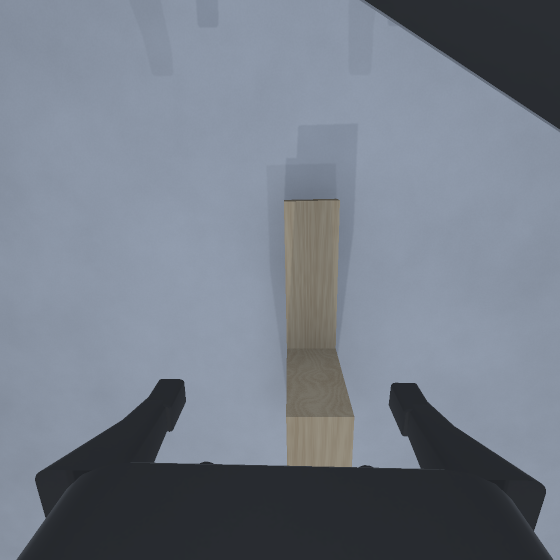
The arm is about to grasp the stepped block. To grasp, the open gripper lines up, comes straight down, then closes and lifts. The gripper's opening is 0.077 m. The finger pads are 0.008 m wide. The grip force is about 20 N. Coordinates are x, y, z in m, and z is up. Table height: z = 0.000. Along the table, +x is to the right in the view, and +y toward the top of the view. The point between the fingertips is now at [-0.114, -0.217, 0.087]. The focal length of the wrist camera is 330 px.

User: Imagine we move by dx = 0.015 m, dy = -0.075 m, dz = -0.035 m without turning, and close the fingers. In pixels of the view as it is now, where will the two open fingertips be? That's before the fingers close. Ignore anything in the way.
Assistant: [243, 468] and [384, 471]

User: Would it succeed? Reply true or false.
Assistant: true

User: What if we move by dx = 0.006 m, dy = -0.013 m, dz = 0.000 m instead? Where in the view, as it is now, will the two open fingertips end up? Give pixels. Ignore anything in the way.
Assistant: [204, 419] and [402, 423]

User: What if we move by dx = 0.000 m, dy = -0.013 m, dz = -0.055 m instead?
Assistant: [217, 349] and [357, 351]
